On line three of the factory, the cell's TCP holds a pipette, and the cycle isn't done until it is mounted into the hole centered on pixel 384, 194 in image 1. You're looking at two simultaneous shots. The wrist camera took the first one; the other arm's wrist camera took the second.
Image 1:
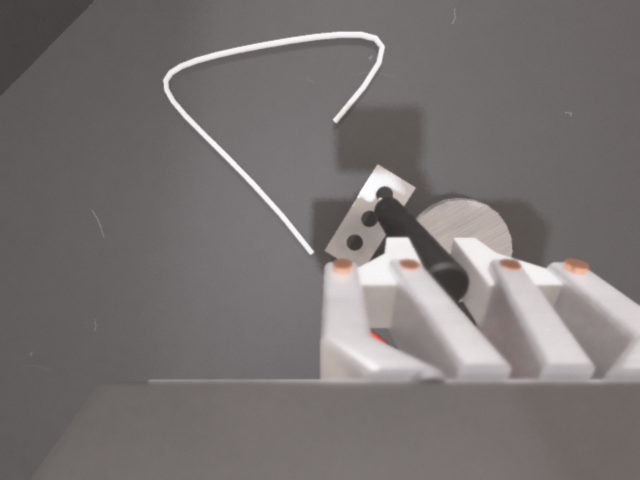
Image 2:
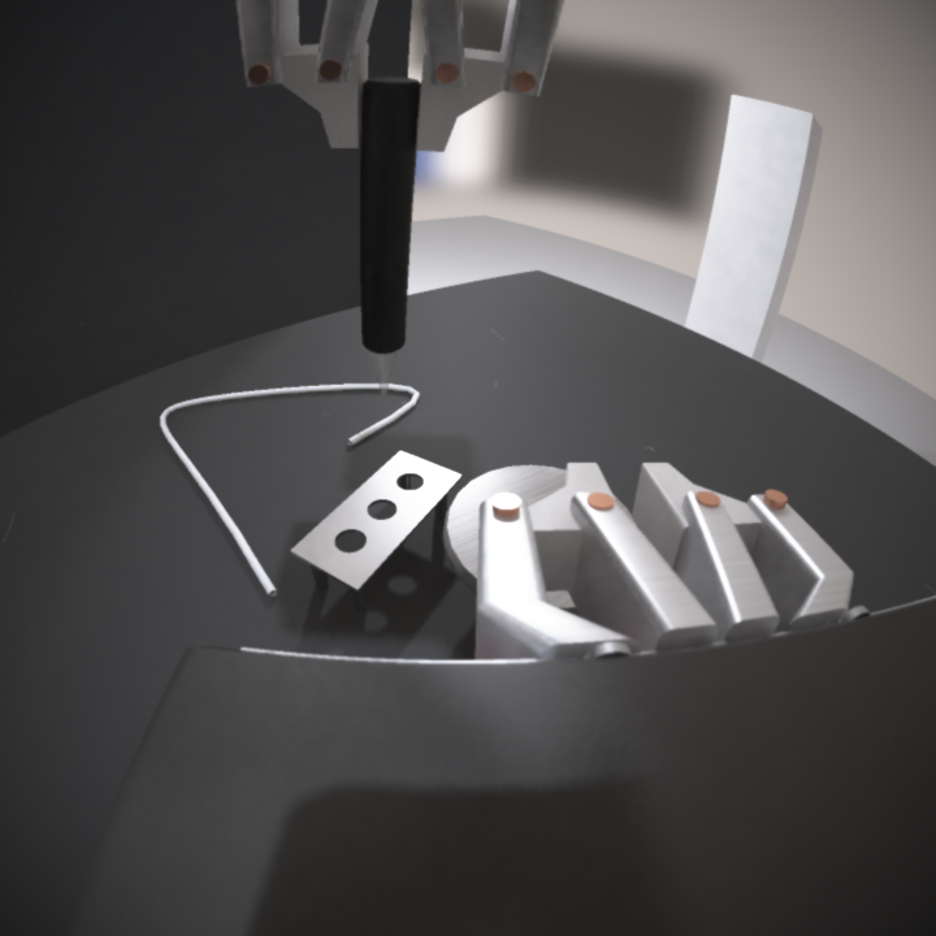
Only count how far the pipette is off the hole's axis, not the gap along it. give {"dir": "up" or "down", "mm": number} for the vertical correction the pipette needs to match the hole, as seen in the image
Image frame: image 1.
{"dir": "up", "mm": 3.6}

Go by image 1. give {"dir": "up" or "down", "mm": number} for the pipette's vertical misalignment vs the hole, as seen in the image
{"dir": "down", "mm": 3.6}

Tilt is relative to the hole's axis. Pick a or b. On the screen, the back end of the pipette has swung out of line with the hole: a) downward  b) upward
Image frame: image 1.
a

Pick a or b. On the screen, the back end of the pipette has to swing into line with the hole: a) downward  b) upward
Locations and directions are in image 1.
b

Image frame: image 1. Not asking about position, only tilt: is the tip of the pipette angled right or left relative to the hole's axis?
left
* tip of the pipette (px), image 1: (380, 199)
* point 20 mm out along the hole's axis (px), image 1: (389, 193)
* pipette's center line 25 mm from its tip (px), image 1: (389, 212)
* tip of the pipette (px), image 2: (383, 392)
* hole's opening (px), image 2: (410, 481)
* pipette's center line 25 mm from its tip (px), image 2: (383, 330)
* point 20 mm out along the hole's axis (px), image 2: (409, 438)
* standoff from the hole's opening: 40.6 mm
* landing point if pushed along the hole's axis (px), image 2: (388, 487)
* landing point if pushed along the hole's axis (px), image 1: (371, 200)

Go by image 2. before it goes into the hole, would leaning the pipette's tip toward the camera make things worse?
no

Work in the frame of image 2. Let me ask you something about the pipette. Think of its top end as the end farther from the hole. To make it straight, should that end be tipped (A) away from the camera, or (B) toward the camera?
A

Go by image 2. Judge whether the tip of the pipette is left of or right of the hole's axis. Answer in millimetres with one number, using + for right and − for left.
-8.5
